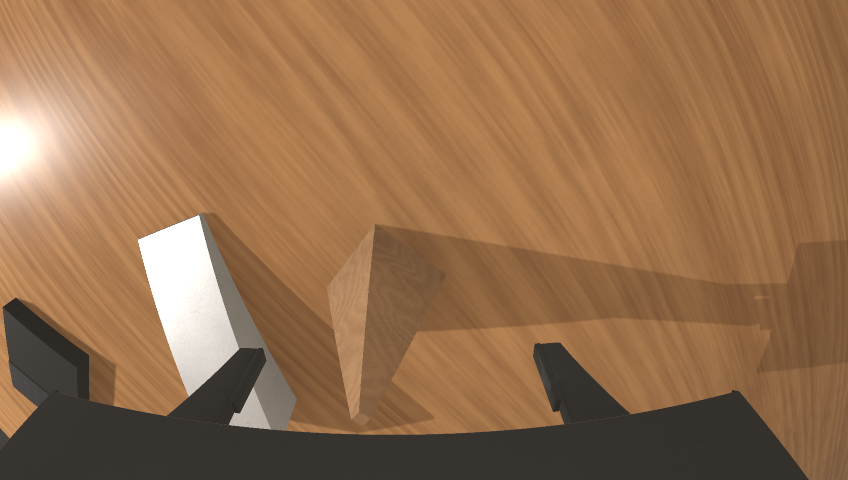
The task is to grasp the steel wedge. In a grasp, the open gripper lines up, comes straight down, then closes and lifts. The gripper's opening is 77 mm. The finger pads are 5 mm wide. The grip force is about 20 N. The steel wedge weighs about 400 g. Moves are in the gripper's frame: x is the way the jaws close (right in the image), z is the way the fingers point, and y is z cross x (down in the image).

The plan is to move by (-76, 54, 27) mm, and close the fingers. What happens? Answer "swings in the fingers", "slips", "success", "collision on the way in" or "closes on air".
success

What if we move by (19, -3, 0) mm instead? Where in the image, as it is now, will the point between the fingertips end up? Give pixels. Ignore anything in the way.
(466, 345)

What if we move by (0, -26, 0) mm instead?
(389, 271)

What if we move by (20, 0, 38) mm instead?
(457, 290)

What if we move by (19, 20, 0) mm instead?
(463, 406)

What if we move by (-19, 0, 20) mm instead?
(340, 319)

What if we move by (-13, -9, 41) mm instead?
(365, 266)
